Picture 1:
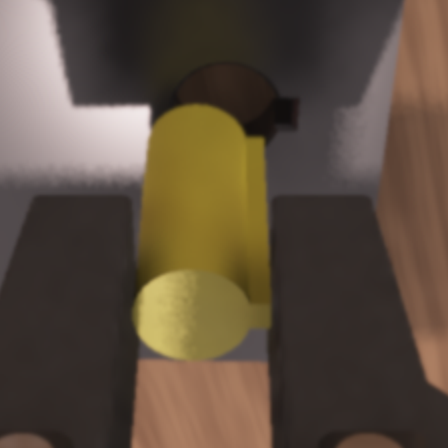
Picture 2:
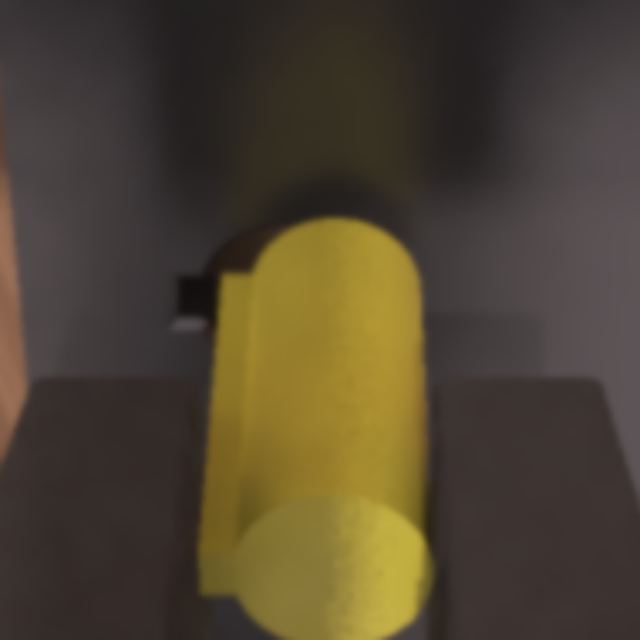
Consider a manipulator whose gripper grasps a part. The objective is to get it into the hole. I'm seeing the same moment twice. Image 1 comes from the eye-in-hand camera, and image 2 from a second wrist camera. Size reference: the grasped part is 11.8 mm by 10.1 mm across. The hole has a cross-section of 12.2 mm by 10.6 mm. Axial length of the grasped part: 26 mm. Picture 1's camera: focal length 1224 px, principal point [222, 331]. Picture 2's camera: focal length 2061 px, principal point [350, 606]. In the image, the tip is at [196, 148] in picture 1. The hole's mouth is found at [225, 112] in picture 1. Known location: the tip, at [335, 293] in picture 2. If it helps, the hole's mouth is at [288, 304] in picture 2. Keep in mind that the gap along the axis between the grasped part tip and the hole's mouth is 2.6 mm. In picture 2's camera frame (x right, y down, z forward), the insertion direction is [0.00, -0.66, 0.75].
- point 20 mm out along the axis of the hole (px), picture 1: [226, 231]
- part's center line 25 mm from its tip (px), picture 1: [192, 309]
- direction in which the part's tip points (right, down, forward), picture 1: [0.00, -0.66, 0.75]
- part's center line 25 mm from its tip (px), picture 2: [332, 562]
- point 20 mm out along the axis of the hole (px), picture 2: [280, 507]
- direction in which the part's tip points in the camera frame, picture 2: [0.00, -0.66, 0.75]
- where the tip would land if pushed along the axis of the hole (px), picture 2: [335, 269]
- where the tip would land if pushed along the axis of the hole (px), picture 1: [197, 134]
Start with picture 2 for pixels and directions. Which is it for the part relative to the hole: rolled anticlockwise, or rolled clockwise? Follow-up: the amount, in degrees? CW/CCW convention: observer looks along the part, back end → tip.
anticlockwise, 1.7 deg
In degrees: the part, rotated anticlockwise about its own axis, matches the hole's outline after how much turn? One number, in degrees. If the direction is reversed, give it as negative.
-1.7
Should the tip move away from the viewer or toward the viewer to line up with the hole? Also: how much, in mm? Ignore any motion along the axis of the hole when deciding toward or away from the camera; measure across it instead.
away, 2.6 mm
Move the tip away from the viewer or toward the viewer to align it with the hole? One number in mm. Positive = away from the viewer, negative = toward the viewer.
+2.6
